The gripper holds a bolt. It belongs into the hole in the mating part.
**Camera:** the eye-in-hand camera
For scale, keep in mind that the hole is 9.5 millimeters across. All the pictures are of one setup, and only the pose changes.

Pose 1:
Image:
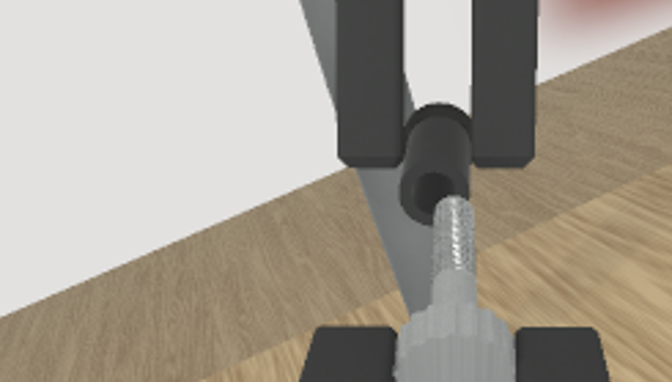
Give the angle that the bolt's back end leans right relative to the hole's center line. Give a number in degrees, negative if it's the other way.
2
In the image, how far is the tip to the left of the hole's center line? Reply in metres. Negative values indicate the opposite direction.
-0.004
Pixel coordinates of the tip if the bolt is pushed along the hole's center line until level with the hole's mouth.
(454, 195)
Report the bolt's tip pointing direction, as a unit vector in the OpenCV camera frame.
[0.01, -0.67, 0.74]

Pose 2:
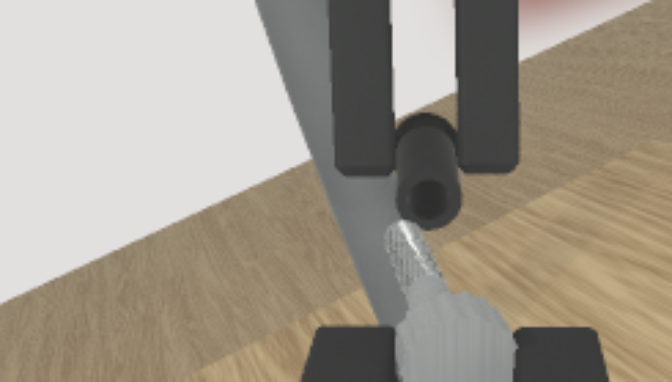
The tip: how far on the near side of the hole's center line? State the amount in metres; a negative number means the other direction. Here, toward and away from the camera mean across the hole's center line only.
0.000
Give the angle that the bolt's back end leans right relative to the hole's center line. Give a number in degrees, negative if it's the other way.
11
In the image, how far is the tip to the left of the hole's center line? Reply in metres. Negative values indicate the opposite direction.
0.006
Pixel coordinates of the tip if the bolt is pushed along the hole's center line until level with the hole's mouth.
(402, 200)
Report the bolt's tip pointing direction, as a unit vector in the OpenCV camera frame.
[-0.23, -0.54, 0.81]

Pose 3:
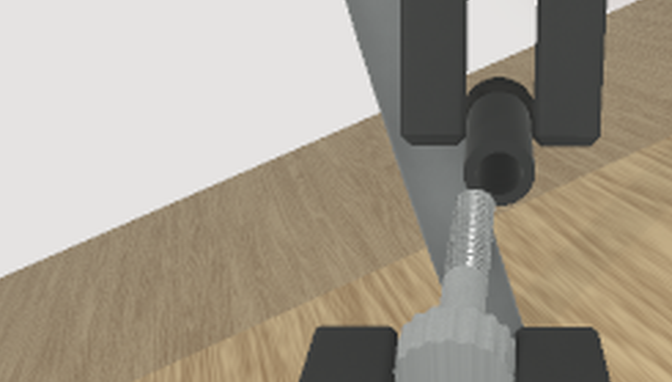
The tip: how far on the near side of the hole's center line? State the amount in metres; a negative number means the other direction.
-0.001
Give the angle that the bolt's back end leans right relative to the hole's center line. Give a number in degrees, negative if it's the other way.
-3
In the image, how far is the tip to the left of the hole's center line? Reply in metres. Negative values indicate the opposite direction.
0.005
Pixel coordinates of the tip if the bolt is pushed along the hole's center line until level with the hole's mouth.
(476, 179)
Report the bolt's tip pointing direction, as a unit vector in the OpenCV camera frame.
[0.10, -0.71, 0.70]

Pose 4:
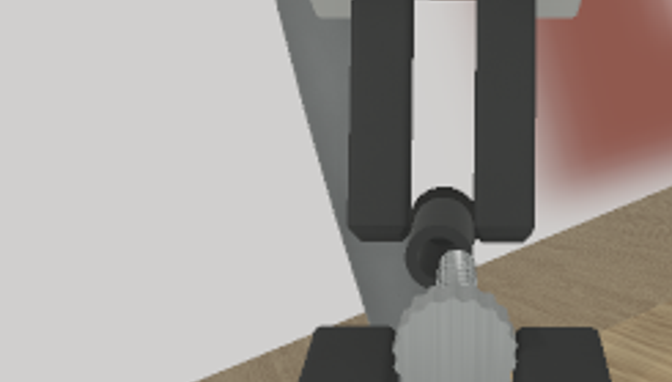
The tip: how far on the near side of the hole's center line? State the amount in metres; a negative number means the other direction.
0.001
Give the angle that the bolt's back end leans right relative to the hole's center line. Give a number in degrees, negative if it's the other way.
1
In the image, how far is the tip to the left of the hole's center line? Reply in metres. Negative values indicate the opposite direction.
-0.004
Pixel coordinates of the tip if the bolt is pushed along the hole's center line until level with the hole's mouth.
(457, 257)
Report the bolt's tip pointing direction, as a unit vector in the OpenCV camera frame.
[0.03, -0.37, 0.93]

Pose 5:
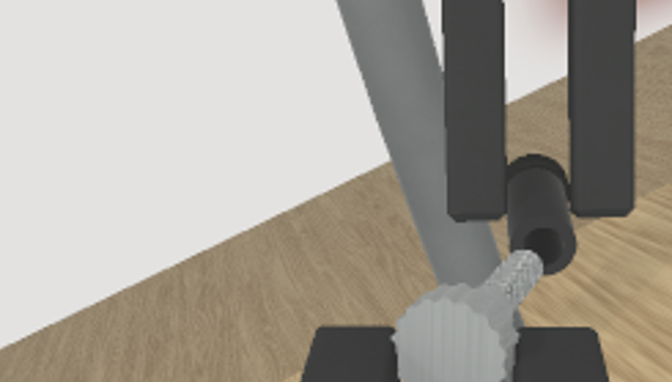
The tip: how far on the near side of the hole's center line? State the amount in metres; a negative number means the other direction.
0.003
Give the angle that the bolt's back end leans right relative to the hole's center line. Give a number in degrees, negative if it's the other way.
-17
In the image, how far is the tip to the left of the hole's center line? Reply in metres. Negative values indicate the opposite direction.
0.004
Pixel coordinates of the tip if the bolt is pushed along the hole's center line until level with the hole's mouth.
(521, 238)
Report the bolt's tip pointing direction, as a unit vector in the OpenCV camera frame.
[0.35, -0.37, 0.86]

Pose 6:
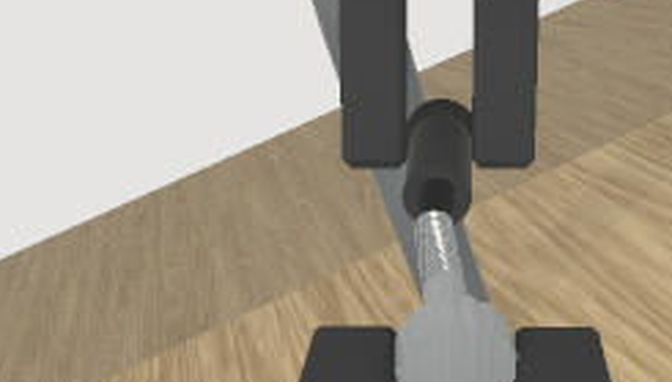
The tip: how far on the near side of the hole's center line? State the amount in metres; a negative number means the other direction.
0.000
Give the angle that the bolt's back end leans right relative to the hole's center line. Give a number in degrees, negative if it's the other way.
7
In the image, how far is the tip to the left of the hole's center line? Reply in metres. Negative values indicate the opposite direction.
0.000
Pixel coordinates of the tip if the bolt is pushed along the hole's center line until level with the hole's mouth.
(435, 198)
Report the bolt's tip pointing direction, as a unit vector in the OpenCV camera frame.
[-0.09, -0.59, 0.80]

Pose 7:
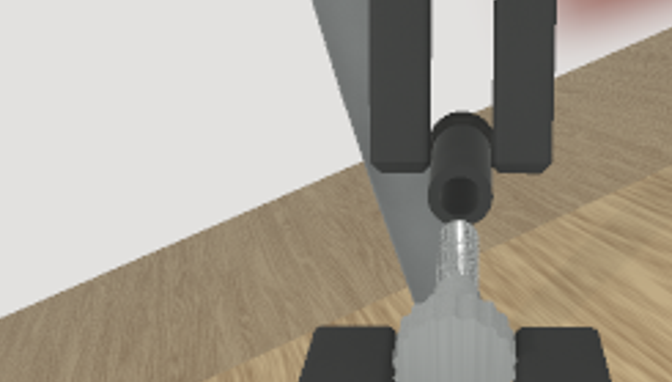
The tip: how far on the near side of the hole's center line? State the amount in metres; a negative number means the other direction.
0.000
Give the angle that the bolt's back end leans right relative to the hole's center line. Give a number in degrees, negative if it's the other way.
0
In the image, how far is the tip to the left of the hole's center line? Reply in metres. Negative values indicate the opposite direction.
0.000
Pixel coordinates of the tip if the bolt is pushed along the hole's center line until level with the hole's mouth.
(460, 196)
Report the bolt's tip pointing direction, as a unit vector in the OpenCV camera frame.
[0.03, -0.54, 0.84]

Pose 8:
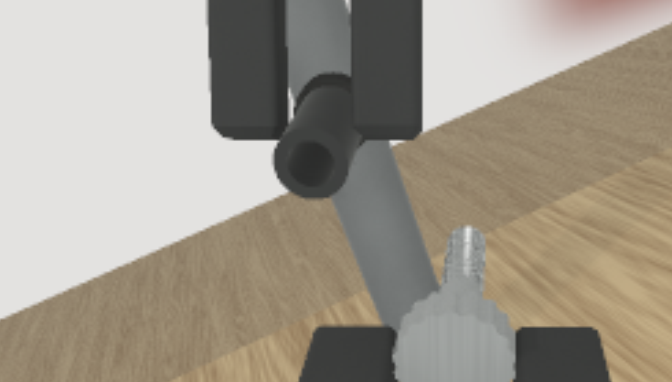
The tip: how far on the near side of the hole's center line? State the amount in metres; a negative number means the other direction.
-0.008
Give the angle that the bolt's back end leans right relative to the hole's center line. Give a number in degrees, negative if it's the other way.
-3
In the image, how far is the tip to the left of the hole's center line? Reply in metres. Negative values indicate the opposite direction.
-0.034
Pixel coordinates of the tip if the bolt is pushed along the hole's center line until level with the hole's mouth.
(466, 240)
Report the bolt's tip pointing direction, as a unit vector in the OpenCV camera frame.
[0.07, -0.51, 0.86]
